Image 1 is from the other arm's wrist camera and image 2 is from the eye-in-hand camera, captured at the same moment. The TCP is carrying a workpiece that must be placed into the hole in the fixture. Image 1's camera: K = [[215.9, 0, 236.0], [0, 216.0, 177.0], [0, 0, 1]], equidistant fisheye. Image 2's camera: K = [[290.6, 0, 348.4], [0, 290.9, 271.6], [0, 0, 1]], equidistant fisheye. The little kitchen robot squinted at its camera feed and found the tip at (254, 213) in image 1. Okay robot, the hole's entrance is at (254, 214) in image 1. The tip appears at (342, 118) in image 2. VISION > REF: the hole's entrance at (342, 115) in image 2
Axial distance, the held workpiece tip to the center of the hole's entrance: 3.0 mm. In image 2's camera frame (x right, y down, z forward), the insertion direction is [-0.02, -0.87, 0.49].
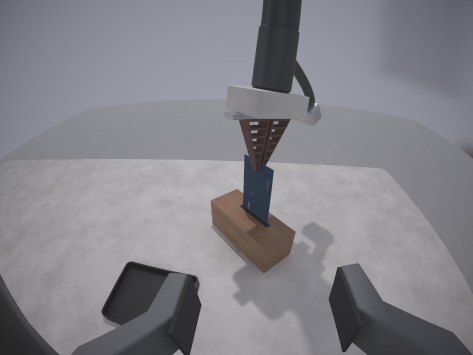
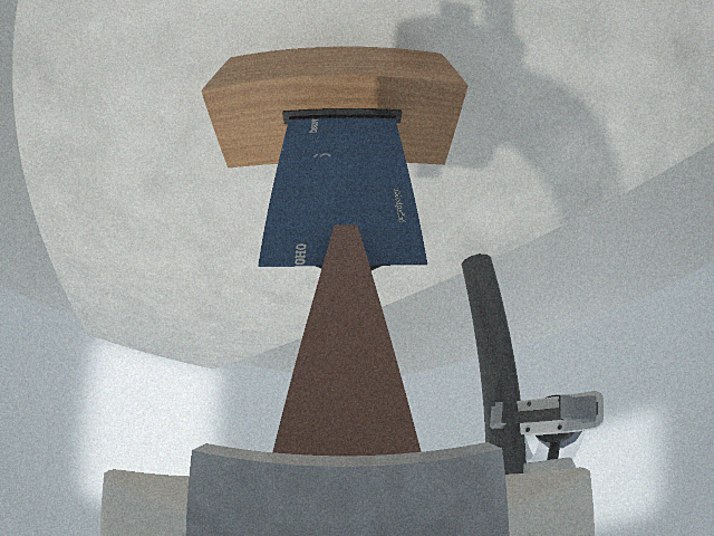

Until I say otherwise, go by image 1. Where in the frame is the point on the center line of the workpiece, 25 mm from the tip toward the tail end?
(255, 200)
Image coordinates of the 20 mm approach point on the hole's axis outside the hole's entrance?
(255, 204)
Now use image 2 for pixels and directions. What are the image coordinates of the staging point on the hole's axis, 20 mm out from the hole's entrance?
(342, 136)
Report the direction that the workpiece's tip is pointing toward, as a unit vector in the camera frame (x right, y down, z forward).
[-0.02, -0.87, 0.49]
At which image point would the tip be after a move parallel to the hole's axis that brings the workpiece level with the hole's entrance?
(342, 116)
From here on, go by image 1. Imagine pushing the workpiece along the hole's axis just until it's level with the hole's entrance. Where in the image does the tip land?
(254, 214)
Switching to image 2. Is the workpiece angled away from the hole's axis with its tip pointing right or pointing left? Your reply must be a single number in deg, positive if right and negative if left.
0
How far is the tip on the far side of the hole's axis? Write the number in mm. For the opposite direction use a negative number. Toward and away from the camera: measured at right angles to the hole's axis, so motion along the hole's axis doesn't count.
0.0
